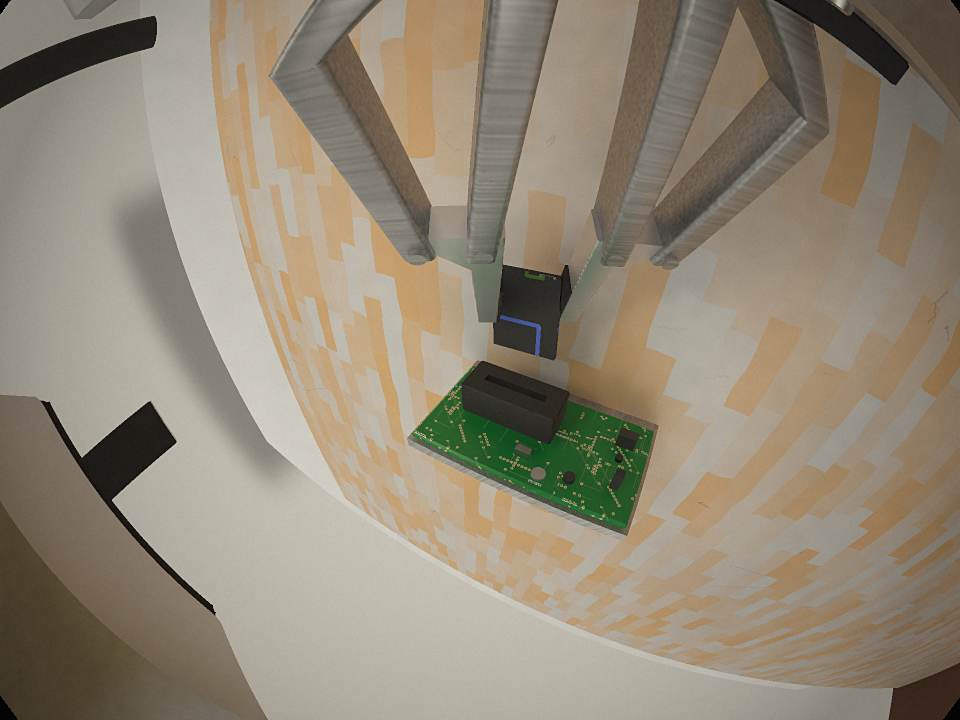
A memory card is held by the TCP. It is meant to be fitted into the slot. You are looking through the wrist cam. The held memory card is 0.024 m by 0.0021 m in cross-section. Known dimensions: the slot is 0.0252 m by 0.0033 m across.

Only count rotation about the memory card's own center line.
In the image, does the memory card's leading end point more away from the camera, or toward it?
away
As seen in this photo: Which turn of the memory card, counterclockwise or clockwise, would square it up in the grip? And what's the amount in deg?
29 degrees counterclockwise
